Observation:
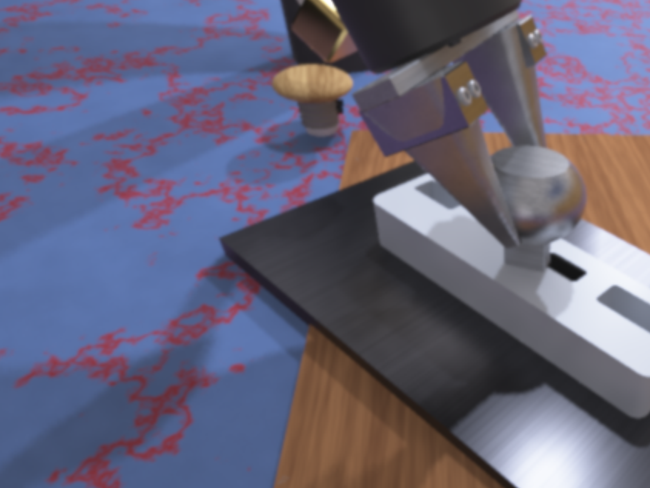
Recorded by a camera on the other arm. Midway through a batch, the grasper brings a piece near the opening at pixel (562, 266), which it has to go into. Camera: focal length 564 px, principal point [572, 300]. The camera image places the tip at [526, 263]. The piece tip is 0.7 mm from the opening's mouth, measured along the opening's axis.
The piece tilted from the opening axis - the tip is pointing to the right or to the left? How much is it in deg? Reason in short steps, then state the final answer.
Tip at [526, 263]
50 mm back along its center line: [530, 163]
If it were straight, that would be at [532, 166]
The difference has a component of 3.3 px to the left
At about 2.46 px/mm, that's 3.3 / 2.46 = 1.3 mm
Its top leans asin(1.3 / 50) = 1° that way, so its tip points to the right
Final answer: 1° right
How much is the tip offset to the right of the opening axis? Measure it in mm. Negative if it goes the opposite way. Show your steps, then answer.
Tip at [526, 263], opening at [562, 266]
Gap along the axis ≈ 0.7 mm
Pushed straight in, it lands at [526, 264]
Its miss has a component of 36.5 px to the left
Scale that way ≈ 2.14 px/mm
Offset = 36.5 / 2.14 = 17.1 mm
Final answer: -17.1
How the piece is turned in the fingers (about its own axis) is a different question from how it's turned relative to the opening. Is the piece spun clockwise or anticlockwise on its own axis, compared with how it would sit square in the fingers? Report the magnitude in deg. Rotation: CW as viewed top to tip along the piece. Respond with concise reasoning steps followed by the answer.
Across its tip, its midline runs from [506, 258] to [546, 267]
Square in the fingers, that would run from [506, 258] to [546, 267]
So it's rolled about 0°
Final answer: 0°
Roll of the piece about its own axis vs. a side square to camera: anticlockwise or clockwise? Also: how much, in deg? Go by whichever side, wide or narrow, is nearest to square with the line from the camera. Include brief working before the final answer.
Across its tip, its midline runs from [506, 258] to [546, 267]
Square to the camera, that would run from [505, 262] to [547, 263]
So it's rolled about 16° clockwise
Final answer: 16° clockwise
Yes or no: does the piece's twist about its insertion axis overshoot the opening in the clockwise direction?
No
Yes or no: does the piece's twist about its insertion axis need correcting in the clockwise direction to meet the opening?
Yes
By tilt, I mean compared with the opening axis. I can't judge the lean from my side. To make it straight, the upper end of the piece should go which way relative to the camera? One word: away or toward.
toward
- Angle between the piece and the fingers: 27°
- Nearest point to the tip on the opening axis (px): [563, 265]
